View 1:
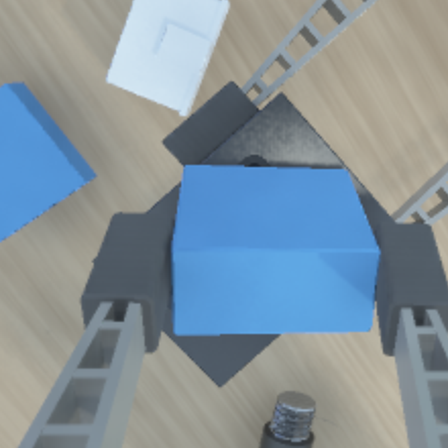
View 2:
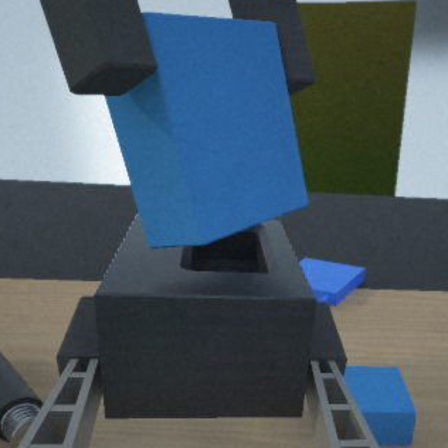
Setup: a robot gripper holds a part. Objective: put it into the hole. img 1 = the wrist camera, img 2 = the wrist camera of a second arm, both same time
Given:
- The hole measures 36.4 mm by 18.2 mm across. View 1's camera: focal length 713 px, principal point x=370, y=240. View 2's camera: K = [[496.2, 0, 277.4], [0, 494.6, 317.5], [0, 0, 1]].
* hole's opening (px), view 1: x=223, y=241
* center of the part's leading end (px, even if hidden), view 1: x=266, y=203
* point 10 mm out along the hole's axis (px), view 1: x=220, y=248
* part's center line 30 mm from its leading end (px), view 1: x=274, y=268
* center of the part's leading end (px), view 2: x=234, y=225
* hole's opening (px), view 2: x=228, y=243
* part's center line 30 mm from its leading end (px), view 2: x=199, y=80
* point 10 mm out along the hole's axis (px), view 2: x=229, y=204
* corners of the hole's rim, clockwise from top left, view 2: x=194, y=222, x=258, y=225, x=271, y=270, x=188, y=267
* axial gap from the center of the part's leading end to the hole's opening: 8.8 mm
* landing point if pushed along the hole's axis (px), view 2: x=232, y=263
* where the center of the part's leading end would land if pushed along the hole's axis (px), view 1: x=267, y=198

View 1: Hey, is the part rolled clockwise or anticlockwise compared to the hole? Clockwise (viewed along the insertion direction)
clockwise

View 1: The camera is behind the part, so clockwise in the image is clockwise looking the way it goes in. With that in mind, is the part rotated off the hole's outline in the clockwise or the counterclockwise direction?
It's rotated off in the clockwise direction.

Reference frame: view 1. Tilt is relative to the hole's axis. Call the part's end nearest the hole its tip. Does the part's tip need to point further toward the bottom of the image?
Yes

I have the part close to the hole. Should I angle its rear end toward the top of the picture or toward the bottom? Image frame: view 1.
Top

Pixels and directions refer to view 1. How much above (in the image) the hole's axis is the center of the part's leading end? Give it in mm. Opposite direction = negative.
9.9

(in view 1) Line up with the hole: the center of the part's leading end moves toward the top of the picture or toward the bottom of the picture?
down

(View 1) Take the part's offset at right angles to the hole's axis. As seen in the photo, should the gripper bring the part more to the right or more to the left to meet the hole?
It should bring it more to the left.

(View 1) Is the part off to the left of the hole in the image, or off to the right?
It's off to the right.

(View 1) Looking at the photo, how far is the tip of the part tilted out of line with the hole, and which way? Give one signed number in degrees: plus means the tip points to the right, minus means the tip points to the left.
-3°

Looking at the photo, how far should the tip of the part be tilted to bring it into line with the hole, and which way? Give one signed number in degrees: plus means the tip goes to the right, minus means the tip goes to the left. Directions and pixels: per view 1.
3°

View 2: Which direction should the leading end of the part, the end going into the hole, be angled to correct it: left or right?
left

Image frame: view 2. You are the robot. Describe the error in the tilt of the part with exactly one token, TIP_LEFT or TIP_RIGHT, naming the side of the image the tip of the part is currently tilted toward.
TIP_RIGHT
